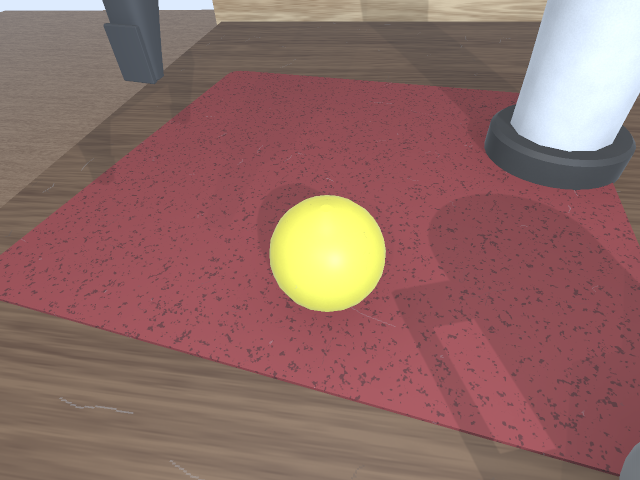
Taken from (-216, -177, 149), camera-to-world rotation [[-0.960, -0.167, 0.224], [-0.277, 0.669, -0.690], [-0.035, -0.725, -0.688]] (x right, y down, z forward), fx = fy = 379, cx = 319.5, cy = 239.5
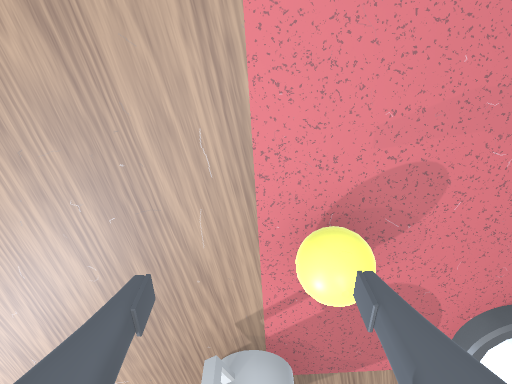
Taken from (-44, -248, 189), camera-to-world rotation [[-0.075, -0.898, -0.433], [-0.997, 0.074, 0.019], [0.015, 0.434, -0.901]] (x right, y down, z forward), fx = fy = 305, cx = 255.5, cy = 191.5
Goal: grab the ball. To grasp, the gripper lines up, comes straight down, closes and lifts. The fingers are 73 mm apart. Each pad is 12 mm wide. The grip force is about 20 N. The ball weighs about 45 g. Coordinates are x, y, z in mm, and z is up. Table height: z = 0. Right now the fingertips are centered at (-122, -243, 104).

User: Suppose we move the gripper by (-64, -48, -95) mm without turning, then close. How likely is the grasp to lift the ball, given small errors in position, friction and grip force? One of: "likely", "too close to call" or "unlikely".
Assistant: likely
